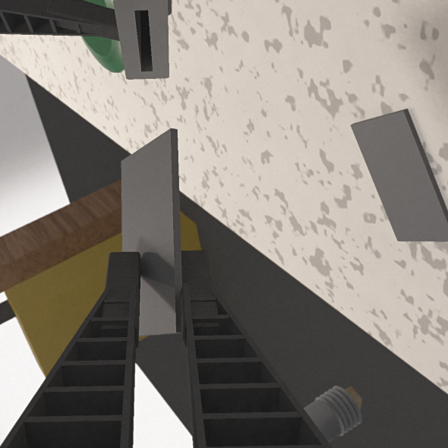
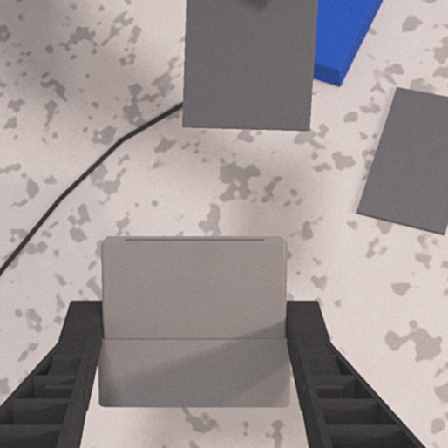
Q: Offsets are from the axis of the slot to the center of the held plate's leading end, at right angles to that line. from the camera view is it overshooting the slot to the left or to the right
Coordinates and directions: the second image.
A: to the right
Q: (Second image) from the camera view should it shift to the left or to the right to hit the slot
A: to the left
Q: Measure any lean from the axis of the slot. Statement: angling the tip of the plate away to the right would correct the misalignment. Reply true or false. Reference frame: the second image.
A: true
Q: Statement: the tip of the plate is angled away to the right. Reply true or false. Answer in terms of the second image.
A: false
